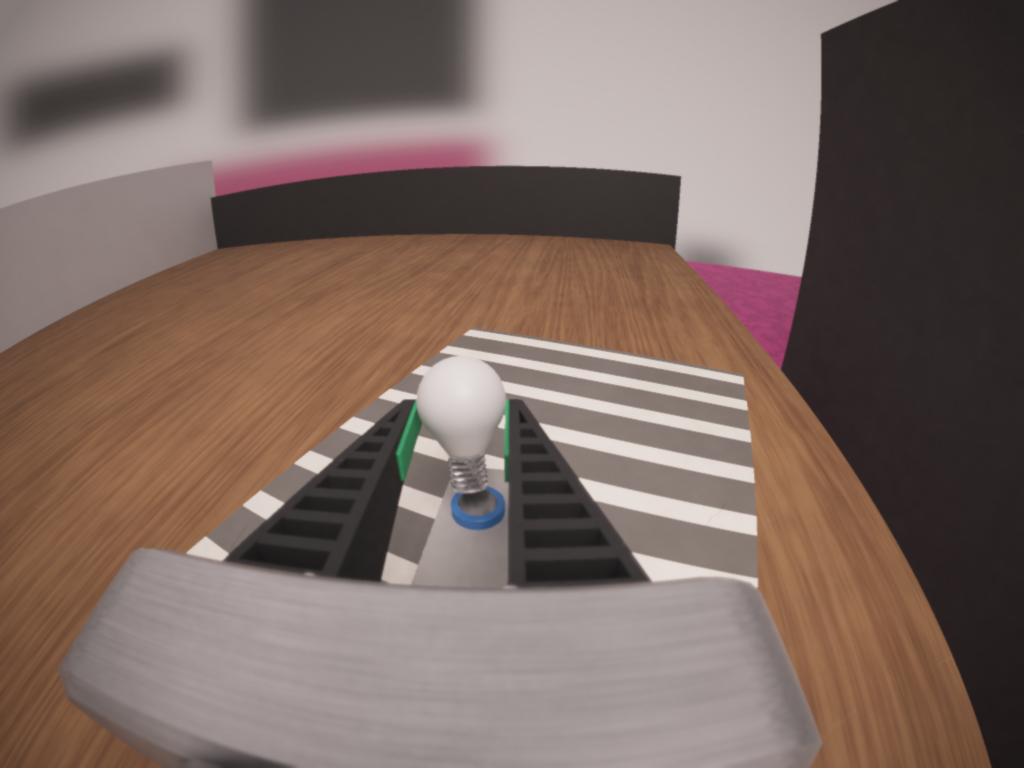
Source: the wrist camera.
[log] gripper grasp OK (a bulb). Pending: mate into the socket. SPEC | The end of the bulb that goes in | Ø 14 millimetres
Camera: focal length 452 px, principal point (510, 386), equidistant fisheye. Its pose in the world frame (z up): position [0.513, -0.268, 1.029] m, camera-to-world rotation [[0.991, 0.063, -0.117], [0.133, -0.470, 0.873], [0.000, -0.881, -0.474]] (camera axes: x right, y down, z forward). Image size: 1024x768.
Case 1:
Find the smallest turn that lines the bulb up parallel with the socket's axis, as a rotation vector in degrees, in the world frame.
[18, 6, 0]

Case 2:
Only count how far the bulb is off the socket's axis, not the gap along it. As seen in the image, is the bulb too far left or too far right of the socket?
Too far left

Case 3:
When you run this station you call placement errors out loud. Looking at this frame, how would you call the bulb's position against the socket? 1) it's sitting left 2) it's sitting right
1

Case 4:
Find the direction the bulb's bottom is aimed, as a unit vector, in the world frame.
[0.11, -0.32, -0.94]

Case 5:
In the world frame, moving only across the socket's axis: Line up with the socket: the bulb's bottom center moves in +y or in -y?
+y

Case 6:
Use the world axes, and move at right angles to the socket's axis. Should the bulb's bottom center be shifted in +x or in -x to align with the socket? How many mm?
2 mm +x

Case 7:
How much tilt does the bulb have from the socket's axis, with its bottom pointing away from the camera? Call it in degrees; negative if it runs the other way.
-19.5

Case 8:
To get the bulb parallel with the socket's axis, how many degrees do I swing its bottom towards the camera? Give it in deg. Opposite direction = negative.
-19.5

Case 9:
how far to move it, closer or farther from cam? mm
farther, 2 mm
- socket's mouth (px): (477, 502)
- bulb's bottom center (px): (469, 487)
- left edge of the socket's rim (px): (458, 503)
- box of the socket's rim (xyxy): [458, 489, 497, 515]
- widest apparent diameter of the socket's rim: 39 px
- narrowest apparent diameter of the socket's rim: 26 px
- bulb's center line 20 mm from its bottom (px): (464, 434)
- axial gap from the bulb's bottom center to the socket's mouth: 10 mm
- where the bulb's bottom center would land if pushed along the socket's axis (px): (470, 506)
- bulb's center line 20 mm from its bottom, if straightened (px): (466, 442)
